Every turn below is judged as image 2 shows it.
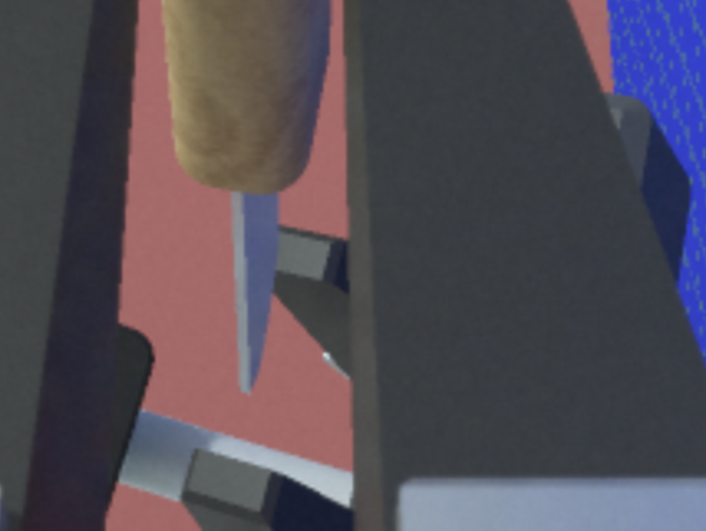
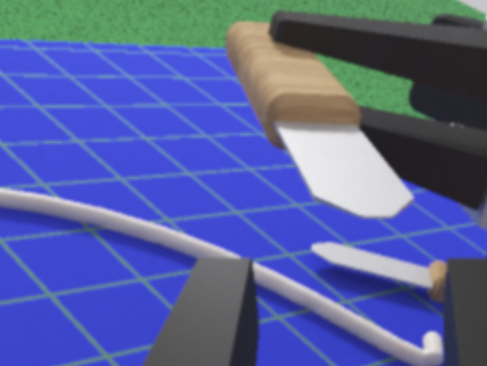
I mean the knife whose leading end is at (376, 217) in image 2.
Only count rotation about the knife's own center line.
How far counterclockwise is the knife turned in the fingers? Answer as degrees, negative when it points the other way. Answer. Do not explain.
10
